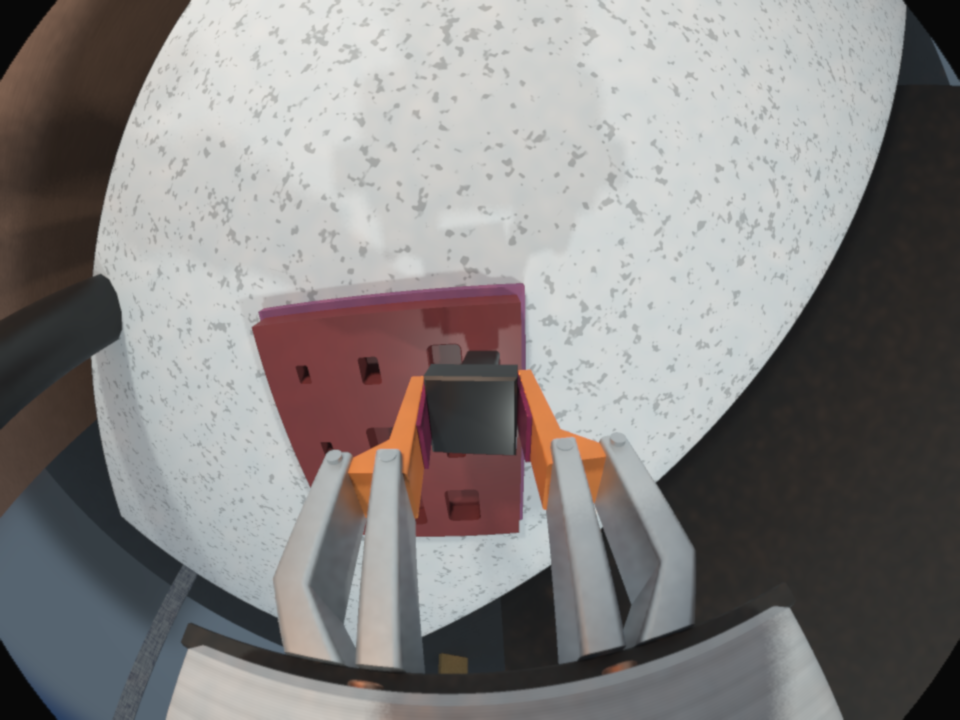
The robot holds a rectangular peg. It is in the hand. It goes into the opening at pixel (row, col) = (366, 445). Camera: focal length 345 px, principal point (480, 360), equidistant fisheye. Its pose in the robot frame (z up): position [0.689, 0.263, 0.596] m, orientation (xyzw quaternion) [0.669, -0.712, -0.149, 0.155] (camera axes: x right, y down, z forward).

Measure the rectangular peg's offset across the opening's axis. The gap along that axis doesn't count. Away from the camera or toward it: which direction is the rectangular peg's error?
Toward the camera.
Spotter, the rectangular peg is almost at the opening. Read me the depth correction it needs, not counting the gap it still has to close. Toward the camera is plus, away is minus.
-9.4 mm
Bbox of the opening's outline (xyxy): [427, 344, 463, 387]
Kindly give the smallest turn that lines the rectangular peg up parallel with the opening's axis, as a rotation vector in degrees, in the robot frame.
[8, -4, 0]
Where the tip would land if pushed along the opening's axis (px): (482, 351)
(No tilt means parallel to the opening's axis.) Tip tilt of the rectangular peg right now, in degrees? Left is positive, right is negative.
-8°
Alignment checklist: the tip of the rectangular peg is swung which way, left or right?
right
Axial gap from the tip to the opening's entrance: 23.8 mm
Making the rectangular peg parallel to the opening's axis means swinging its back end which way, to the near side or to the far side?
Far side
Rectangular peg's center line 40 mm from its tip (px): (471, 419)
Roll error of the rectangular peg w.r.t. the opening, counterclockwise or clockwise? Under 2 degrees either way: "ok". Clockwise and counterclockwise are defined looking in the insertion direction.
ok
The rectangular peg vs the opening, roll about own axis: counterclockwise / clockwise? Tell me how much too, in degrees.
Clockwise, 1 degree
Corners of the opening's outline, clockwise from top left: (427, 346), (459, 344), (463, 385), (432, 387)
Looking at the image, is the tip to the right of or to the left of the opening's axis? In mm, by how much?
Right, 18.4 mm
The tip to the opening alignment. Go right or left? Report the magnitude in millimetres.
Left, 18.4 mm
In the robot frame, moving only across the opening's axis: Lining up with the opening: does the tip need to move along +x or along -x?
-x
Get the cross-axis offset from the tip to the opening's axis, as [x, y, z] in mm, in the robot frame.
[-7.0, 19.5, 0.0]
